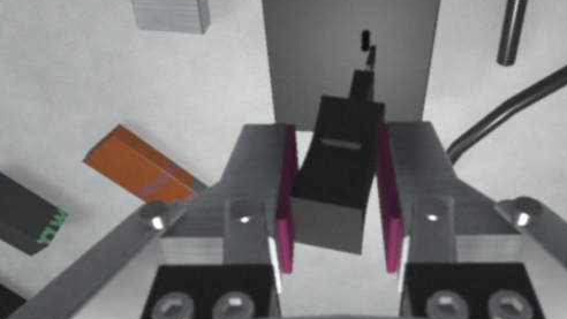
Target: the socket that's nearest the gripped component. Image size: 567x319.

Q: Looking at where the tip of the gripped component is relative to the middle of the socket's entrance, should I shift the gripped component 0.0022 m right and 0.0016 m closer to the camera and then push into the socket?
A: No. That move goes the wrong way. Tilt the gripped component's rear end 8.5 deg right and 7.5 deg closer to the camera, pivoting on its leading end. Move the gripped component 0.0022 m left and 0.0016 m closer to the camera. Then slide it straight in.

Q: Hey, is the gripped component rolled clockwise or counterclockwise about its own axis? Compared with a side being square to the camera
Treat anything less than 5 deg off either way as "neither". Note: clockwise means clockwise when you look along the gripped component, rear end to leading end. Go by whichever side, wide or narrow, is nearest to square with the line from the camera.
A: counterclockwise

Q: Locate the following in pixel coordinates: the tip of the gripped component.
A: (373, 53)

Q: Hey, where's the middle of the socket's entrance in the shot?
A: (365, 41)

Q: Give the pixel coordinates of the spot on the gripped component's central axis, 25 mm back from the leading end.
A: (355, 119)

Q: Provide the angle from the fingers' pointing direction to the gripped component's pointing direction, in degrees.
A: 17.8

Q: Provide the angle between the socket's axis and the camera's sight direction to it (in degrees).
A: 30.4

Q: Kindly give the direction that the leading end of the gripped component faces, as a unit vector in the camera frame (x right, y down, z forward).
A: [0.24, -0.73, 0.64]

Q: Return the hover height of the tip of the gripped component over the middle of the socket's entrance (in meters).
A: 0.0036

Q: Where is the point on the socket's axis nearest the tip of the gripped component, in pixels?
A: (365, 48)

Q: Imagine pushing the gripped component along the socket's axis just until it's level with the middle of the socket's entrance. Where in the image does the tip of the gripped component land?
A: (373, 46)
